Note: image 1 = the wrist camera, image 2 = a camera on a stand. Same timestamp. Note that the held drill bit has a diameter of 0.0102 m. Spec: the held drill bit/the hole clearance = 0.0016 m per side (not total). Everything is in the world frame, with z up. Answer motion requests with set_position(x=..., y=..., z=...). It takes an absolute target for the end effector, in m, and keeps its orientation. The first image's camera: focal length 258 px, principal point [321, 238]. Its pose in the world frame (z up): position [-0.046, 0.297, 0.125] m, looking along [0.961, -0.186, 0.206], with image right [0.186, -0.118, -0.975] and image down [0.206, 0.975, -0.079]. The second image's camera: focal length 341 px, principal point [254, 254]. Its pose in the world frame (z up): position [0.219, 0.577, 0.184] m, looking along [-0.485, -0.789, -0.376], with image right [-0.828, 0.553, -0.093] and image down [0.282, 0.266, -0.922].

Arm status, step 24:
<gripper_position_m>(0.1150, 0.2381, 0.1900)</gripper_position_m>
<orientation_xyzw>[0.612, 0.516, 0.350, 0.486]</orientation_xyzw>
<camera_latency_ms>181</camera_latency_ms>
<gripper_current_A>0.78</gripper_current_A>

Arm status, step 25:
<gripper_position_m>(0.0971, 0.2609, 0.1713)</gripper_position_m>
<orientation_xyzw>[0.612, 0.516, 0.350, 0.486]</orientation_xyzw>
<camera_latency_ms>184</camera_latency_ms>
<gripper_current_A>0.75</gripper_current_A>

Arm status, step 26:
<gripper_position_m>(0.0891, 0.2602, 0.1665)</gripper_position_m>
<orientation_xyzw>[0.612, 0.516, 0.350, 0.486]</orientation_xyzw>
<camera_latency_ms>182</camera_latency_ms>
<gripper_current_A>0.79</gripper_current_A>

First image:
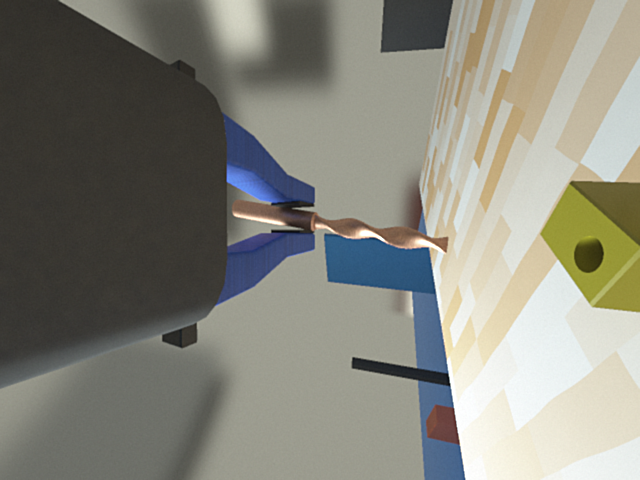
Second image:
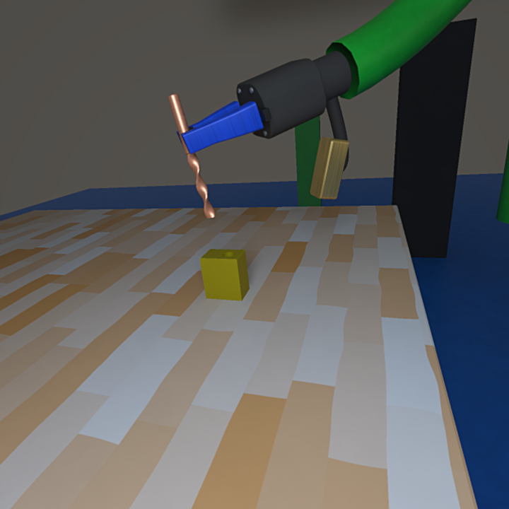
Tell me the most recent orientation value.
[0.612, 0.516, 0.350, 0.486]
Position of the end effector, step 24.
(0.1150, 0.2381, 0.1900)
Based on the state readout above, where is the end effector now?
(0.0891, 0.2602, 0.1665)
